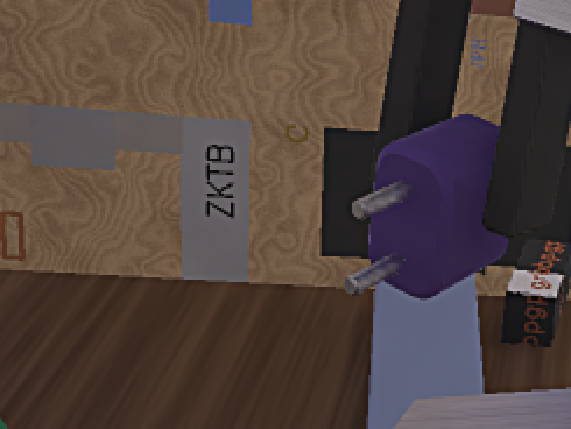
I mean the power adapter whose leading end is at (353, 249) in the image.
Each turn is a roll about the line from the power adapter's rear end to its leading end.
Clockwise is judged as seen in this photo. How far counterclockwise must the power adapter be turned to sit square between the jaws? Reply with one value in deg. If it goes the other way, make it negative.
+4

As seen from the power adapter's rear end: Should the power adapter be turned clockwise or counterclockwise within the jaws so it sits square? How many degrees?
4° clockwise

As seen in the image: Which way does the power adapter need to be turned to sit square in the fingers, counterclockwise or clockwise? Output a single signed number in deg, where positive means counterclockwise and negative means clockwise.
+4

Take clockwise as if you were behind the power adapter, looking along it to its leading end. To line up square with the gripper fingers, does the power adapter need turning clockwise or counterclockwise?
Clockwise
